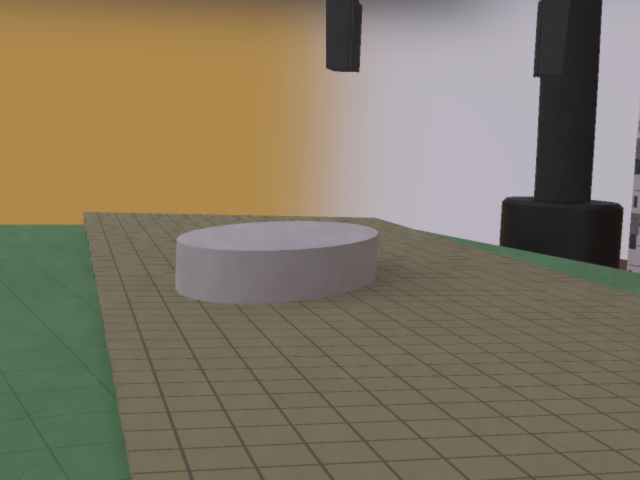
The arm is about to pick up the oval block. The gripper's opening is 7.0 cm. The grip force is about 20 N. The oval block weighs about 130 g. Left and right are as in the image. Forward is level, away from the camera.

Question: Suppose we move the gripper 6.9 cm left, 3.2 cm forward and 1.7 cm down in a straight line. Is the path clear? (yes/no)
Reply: yes
